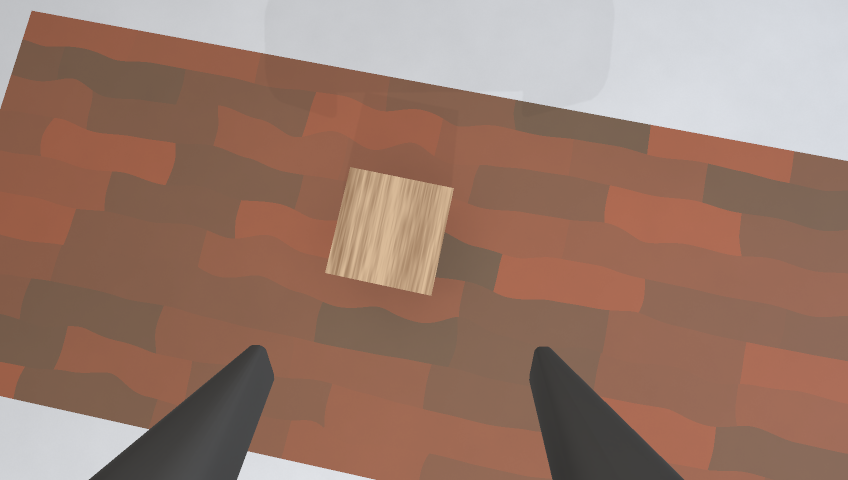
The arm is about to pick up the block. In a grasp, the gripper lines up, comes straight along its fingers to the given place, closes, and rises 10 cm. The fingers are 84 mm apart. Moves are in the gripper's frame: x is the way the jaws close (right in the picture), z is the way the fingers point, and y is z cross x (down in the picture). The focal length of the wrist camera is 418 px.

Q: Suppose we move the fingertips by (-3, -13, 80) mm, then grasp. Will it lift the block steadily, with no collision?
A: No.

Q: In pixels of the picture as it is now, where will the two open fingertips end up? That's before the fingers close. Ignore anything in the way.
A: (312, 205) and (493, 204)

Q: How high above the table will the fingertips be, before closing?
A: 54 mm
